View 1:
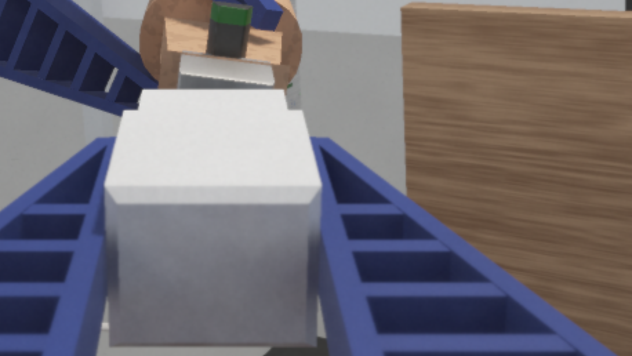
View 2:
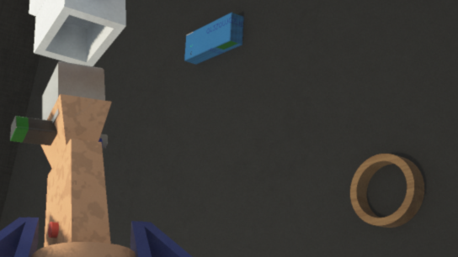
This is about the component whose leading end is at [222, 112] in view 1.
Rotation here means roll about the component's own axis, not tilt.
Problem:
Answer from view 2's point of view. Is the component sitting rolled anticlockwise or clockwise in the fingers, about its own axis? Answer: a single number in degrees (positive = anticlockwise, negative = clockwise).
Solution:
-17
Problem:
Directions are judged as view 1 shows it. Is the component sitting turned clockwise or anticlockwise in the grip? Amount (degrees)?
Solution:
Anticlockwise, 17°
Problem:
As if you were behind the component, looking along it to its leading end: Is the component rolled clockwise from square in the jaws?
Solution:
Yes
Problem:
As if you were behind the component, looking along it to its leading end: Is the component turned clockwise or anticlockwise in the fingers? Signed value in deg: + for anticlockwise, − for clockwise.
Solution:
-17
